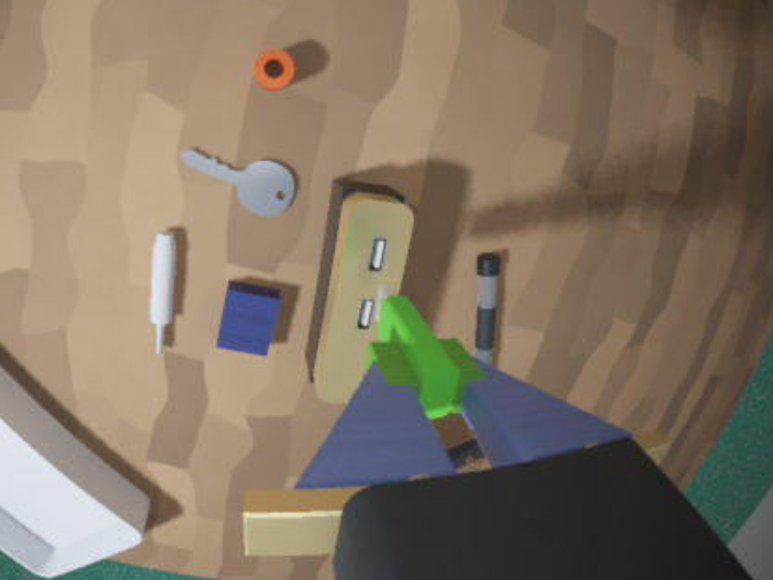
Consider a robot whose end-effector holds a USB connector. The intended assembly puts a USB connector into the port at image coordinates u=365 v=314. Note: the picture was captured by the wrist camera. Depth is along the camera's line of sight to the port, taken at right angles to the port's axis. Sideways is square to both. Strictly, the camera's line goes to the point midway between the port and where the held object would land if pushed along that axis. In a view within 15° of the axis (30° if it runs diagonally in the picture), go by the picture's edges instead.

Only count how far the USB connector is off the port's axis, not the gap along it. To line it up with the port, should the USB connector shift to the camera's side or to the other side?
the other side
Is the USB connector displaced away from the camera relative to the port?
No
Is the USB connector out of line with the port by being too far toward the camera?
Yes
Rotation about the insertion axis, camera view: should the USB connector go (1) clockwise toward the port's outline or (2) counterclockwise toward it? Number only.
1
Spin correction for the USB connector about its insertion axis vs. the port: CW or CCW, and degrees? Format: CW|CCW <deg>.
CW 6
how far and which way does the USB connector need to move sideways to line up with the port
7.8 mm left
